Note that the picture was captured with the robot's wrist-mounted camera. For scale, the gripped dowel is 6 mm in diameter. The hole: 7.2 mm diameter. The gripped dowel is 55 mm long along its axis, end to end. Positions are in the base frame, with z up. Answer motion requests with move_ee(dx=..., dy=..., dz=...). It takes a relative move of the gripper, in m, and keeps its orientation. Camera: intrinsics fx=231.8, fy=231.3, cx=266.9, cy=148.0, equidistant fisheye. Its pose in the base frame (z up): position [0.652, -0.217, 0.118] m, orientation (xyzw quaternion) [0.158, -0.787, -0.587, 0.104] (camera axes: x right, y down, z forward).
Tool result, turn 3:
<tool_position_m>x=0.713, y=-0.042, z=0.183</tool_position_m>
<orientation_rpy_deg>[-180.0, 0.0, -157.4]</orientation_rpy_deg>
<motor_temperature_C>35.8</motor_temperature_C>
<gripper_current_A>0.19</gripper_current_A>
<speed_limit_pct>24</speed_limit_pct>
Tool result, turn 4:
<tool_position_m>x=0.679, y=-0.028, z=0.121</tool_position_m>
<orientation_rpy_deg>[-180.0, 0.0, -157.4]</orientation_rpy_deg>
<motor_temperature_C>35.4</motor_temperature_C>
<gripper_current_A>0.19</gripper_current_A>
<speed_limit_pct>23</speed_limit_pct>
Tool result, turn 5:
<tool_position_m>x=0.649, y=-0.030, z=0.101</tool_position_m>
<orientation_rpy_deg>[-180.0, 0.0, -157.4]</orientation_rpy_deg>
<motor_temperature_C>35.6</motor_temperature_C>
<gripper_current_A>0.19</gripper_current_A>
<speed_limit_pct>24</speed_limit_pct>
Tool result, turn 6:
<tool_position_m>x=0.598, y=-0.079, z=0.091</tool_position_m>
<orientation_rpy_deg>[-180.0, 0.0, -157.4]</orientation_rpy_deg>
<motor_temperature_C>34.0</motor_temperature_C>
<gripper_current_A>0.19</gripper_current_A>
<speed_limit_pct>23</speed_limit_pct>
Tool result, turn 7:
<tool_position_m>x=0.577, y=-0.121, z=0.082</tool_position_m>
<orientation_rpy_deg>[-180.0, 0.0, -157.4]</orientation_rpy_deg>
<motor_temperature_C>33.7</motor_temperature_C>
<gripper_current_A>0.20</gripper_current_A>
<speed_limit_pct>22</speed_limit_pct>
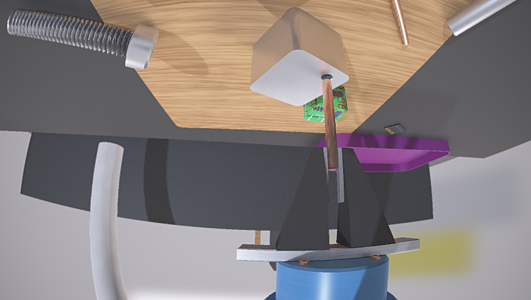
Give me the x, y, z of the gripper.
x=0.577, y=-0.121, z=0.082
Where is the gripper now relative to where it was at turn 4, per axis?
x=-0.102, y=-0.093, z=-0.039
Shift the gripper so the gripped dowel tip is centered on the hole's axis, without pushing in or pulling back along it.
move_ee(dx=-0.001, dy=0.000, dz=0.000)
